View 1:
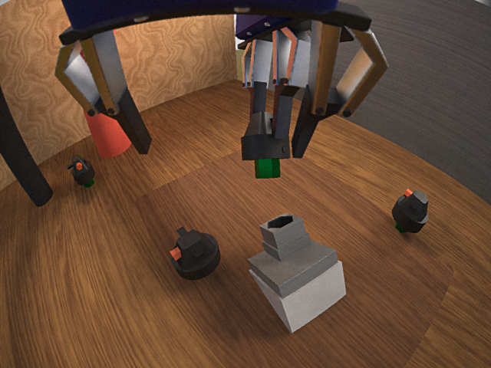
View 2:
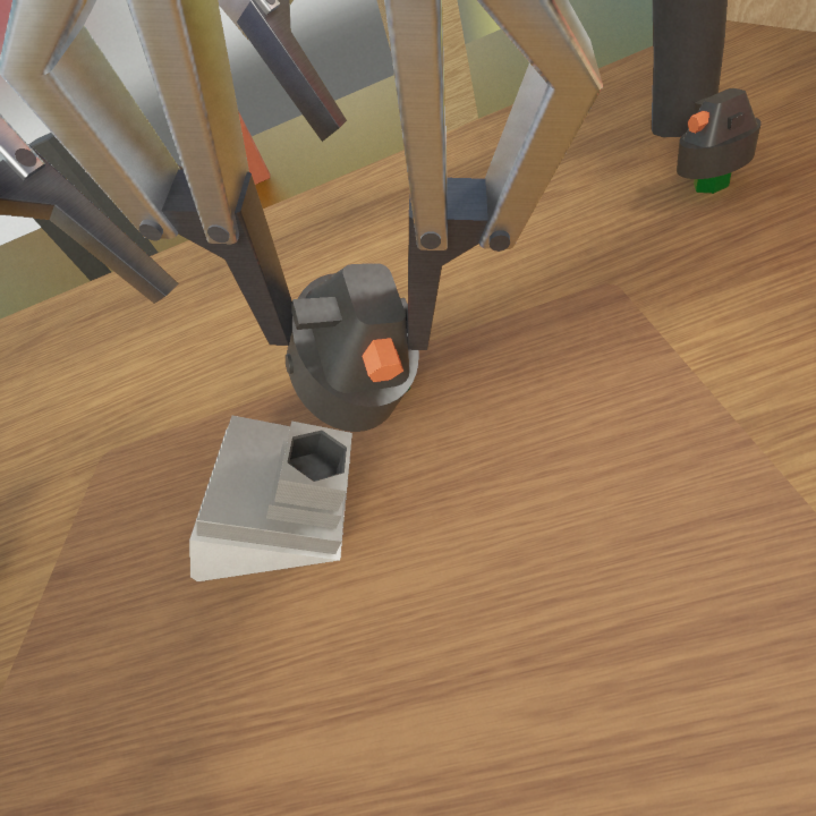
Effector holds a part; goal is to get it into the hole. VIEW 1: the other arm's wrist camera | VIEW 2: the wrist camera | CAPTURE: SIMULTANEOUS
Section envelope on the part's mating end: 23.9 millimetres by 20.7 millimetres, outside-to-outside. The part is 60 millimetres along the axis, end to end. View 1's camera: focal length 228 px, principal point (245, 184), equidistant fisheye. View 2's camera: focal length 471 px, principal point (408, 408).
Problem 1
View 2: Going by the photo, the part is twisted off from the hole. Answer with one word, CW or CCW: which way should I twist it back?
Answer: CW
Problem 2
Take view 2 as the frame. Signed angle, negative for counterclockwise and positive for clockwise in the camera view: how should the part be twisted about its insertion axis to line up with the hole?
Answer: 23°
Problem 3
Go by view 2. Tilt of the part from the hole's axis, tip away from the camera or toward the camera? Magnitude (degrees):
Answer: Away, 16 degrees
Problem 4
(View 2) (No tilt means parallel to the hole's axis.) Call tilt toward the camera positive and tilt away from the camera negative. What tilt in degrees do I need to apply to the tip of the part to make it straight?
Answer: +16°
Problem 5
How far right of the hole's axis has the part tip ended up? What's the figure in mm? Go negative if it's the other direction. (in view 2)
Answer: -1
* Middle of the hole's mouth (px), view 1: (280, 221)
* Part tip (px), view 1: (267, 177)
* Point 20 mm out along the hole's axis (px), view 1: (274, 203)
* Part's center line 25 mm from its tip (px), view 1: (266, 151)
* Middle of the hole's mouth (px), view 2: (318, 454)
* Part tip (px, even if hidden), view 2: (336, 388)
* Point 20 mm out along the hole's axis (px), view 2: (326, 427)
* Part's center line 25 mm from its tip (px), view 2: (349, 356)
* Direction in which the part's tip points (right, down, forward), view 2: [-0.31, 0.42, 0.86]
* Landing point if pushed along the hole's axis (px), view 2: (316, 456)
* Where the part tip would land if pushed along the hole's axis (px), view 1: (281, 221)
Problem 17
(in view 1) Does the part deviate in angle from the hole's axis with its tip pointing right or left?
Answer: Left
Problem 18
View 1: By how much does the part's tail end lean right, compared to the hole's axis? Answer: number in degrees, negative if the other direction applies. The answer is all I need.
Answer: 14
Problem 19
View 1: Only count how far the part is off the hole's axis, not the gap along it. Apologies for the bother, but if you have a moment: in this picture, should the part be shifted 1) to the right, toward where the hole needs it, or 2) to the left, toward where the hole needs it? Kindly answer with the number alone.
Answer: 2
